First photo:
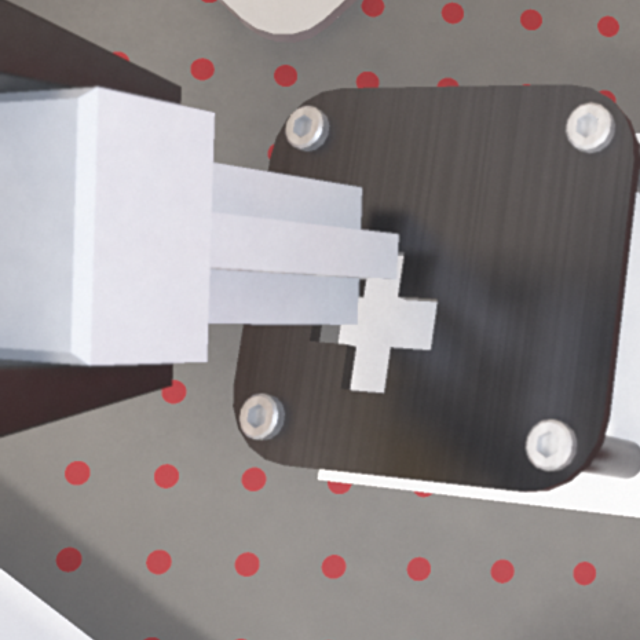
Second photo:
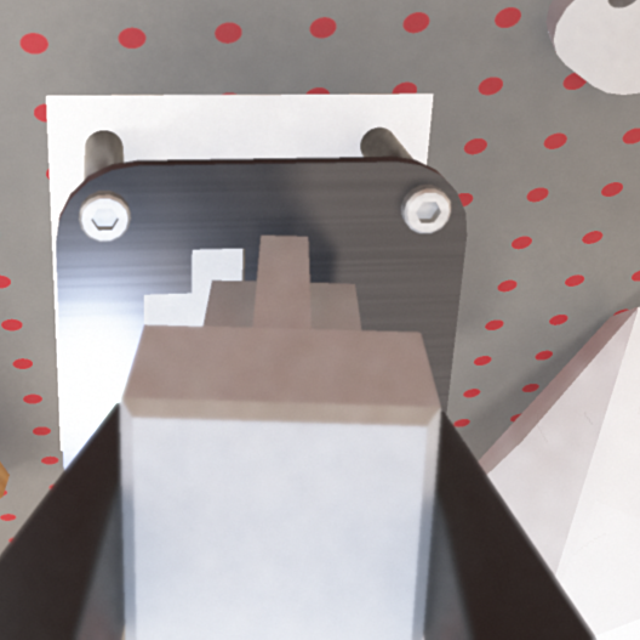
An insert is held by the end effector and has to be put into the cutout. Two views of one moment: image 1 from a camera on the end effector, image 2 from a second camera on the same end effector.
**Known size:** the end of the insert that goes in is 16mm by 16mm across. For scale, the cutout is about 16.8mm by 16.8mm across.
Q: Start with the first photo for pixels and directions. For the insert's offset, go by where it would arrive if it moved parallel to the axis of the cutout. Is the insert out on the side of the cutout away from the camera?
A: Yes
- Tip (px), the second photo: [282, 300]
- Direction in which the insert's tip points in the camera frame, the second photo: [0.02, -0.30, 0.95]
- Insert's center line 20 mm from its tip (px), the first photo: [220, 245]
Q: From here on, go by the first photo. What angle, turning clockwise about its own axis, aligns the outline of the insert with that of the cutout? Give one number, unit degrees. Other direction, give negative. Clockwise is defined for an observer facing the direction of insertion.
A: 1
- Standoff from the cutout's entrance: 0.003 m
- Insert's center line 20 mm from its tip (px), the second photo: [280, 382]
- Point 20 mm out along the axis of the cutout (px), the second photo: [238, 410]
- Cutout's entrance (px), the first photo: [372, 320]
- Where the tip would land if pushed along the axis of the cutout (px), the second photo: [279, 290]
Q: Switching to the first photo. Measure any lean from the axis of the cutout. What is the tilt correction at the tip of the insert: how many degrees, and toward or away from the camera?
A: 2° away from the camera
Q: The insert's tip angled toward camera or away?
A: toward
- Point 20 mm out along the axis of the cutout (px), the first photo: [265, 286]
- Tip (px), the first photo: [346, 256]
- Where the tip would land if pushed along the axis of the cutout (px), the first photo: [359, 261]
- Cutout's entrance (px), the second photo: [217, 315]
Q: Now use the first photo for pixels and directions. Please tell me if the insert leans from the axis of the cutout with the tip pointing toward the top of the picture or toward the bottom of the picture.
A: Up
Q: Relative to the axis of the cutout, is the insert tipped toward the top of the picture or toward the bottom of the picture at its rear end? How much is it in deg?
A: 11 deg down
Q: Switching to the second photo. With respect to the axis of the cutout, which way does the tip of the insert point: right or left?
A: Right
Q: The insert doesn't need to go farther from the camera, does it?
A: Yes, it does.
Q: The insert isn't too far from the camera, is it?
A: No, it isn't.
